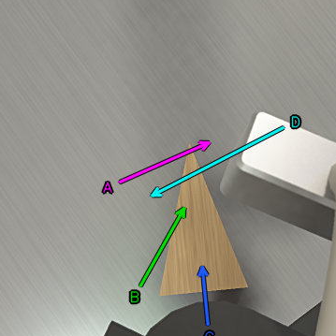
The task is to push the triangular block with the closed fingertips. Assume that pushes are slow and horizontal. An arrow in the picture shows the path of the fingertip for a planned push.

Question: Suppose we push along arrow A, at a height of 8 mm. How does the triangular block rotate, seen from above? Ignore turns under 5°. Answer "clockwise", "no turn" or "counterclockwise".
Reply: clockwise
